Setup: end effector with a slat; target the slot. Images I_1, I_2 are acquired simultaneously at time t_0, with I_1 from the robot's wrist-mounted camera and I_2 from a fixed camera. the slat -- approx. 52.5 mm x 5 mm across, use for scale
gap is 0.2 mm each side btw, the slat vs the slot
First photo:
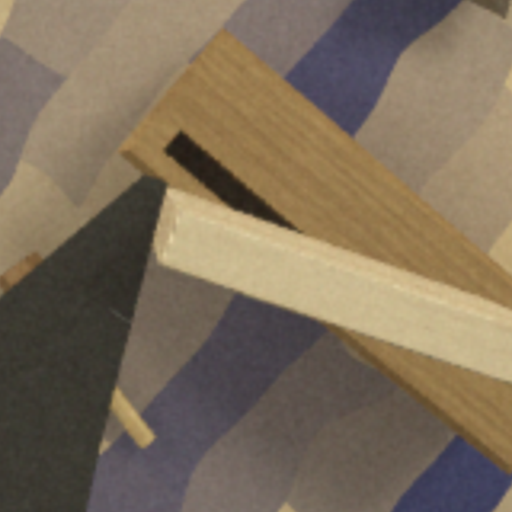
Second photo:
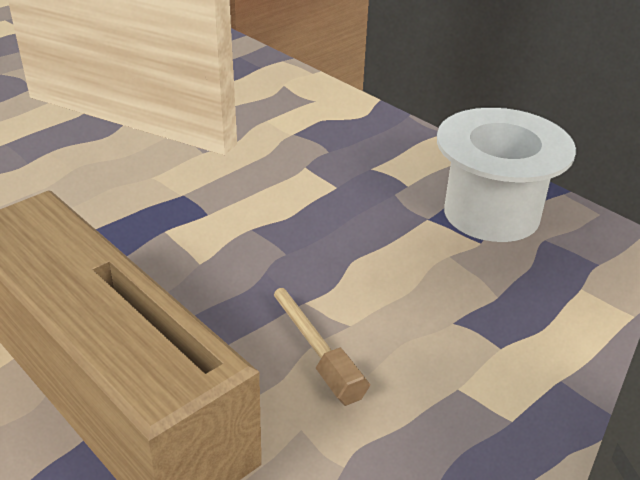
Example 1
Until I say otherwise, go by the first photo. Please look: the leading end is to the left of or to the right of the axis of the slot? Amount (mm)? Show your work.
Leading end at [315, 256], slot at [275, 227]
Gap along the axis ≈ 57.2 mm
Pushed straight in, it lands at [274, 227]
Its miss has a component of 0.9 px to the left
Scale that way ≈ 5.09 px/mm
Offset = 0.9 / 5.09 = 0.2 mm
Answer: left, 0.2 mm

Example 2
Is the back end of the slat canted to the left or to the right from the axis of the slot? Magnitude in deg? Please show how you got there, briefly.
Leading end at [315, 256]
50 mm back along its center line: [383, 295]
If it were straight, that would be at [378, 300]
The difference has a component of 5.0 px to the right
At about 8.86 px/mm, that's 5.0 / 8.86 = 0.6 mm
Its back end leans asin(0.6 / 50) = 1° that way, so its leading end points to the left
Answer: right, 1°

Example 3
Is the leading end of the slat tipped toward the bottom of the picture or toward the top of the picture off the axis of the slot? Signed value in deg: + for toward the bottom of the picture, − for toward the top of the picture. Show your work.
Leading end at [315, 256]
50 mm back along its center line: [383, 295]
If it were straight, that would be at [378, 300]
The difference has a component of 5.1 px toward the top of the picture
At about 8.93 px/mm, that's 5.1 / 8.93 = 0.6 mm
Its back end leans asin(0.6 / 50) = 1° that way, so its leading end points toward the bottom of the picture
Answer: +1

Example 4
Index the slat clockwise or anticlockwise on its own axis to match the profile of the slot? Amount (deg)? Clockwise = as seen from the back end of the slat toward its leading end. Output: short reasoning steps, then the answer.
Across its leading end, its midline runs from [309, 272] to [320, 241]
Matched to the slot, that would run from [304, 269] to [325, 244]
So it's rolled about 20° anticlockwise
Answer: clockwise, 20°

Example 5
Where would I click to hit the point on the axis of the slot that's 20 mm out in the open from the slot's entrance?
[287, 236]

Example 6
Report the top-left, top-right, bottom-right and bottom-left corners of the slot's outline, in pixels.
[180, 129], [384, 302], [367, 322], [162, 150]

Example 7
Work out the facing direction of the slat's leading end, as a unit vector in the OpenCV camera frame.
[-0.16, 0.00, 0.99]

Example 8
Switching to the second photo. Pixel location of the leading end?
[129, 120]

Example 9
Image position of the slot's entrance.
[153, 312]

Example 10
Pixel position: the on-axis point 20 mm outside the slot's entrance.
[145, 253]

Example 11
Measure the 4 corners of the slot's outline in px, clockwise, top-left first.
[92, 268], [109, 261], [223, 363], [205, 373]

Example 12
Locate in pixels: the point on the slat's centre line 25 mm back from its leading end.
[113, 11]

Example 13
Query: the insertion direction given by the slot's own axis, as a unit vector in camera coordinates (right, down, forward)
[-0.03, 0.80, 0.61]

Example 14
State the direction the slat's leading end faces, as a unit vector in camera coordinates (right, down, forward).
[-0.02, 0.79, 0.61]

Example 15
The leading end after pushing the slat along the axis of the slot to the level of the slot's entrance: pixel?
[154, 313]
